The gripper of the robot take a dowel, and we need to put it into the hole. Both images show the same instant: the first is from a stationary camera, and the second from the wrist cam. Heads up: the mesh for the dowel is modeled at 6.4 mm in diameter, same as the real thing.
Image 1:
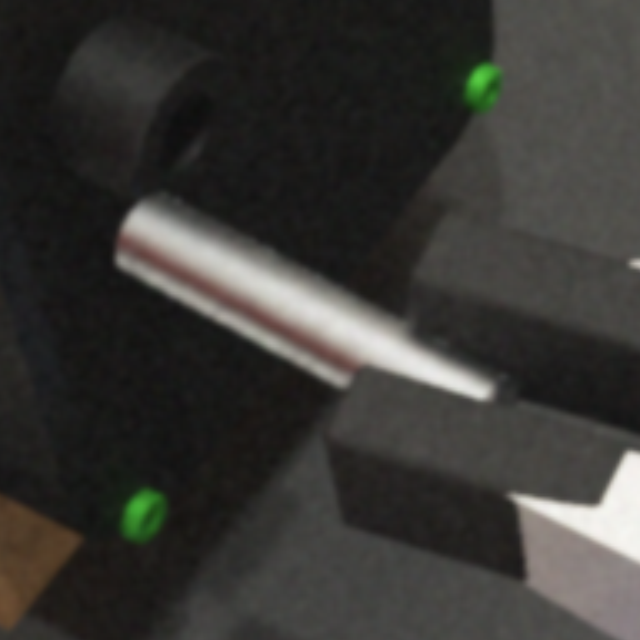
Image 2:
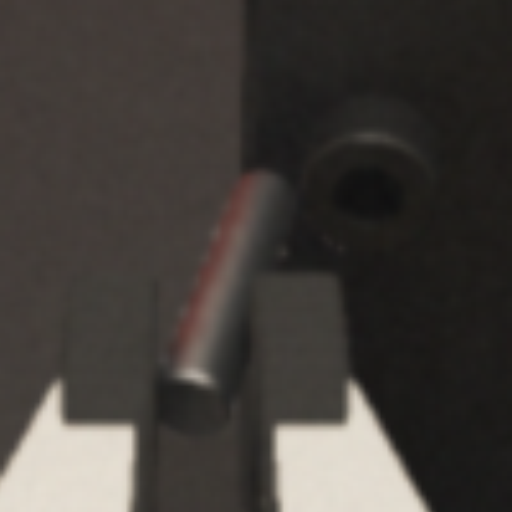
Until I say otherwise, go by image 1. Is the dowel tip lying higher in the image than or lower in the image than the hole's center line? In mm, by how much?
lower, 8.0 mm
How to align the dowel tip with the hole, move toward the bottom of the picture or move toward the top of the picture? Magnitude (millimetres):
up, 8.0 mm
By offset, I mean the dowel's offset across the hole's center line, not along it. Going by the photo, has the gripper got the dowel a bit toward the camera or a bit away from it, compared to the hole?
A bit toward the camera, 5.0 mm.
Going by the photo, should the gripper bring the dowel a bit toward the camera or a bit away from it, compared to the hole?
A bit away from the camera, 5.0 mm.
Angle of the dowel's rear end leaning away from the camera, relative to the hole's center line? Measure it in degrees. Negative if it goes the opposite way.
-2
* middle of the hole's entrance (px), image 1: (186, 133)
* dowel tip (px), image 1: (140, 229)
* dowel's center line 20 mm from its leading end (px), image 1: (357, 347)
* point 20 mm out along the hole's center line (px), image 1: (409, 235)
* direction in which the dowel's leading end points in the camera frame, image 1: [-0.84, -0.44, 0.32]
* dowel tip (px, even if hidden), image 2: (264, 200)
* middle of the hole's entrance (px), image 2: (368, 197)
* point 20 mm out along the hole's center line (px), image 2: (350, 318)
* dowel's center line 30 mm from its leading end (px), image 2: (195, 391)
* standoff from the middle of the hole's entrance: 2.5 mm
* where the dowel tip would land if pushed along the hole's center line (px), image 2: (267, 186)
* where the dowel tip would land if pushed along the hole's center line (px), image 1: (113, 216)
